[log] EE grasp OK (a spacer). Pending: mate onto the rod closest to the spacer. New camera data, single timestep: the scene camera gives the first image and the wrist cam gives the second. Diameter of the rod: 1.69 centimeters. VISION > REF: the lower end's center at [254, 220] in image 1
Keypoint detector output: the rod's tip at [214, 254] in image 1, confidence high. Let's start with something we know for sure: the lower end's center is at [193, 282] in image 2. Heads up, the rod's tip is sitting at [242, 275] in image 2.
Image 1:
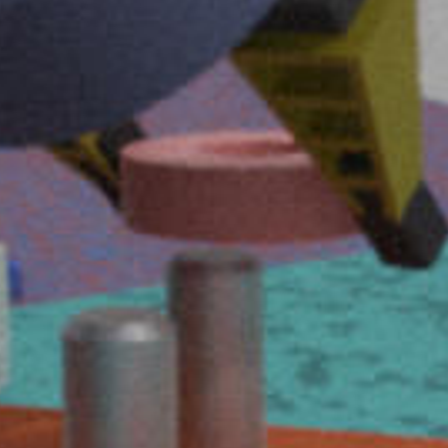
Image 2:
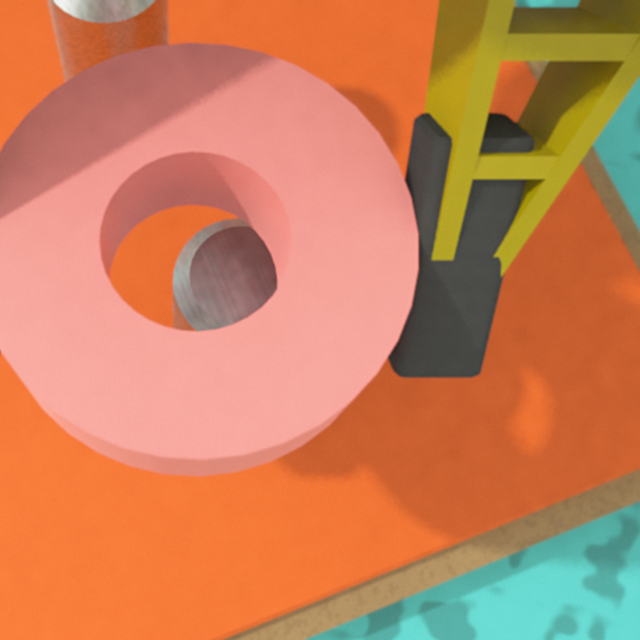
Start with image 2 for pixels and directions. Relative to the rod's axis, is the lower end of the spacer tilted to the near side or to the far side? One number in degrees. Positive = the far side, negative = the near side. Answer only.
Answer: 0.0
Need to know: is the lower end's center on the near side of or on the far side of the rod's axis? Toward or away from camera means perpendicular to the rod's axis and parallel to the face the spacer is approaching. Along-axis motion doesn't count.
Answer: Near side
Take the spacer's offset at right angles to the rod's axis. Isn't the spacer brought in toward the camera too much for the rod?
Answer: Yes
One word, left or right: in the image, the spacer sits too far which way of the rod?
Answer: left
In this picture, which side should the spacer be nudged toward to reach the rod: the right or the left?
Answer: It should be nudged toward the right.
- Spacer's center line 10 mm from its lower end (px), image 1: [253, 161]
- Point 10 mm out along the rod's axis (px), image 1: [213, 196]
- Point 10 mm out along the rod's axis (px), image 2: [249, 242]
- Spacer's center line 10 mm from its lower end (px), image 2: [195, 248]
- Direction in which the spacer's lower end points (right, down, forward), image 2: [0.00, 0.21, 0.98]
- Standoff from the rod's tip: 6.0 mm
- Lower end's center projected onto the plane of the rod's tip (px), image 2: [192, 300]
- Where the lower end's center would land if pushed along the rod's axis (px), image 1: [254, 255]
